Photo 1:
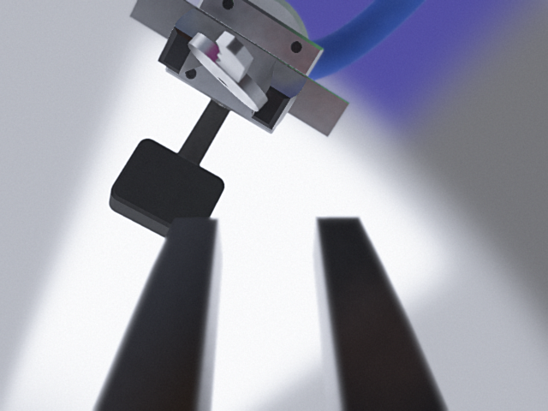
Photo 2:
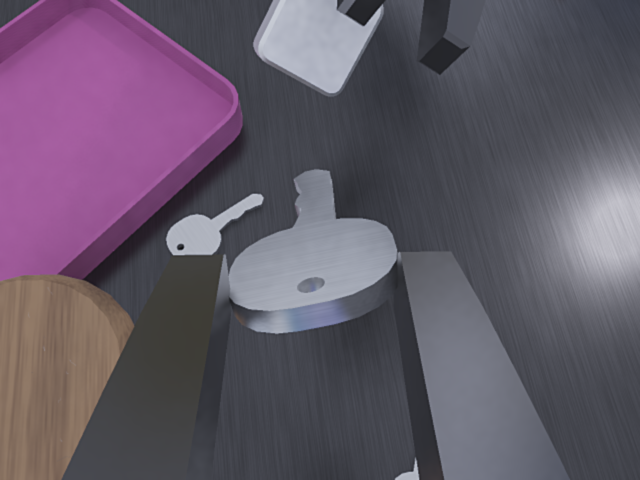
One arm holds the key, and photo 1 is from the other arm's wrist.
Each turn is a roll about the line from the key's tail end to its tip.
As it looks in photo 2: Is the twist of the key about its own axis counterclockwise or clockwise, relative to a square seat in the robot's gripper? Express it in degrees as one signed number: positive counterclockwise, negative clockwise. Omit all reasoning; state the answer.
+12
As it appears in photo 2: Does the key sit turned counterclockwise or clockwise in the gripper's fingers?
counterclockwise
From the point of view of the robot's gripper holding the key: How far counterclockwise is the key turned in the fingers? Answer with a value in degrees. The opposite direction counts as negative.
+12
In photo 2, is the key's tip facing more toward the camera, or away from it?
away
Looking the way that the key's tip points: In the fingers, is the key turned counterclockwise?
yes
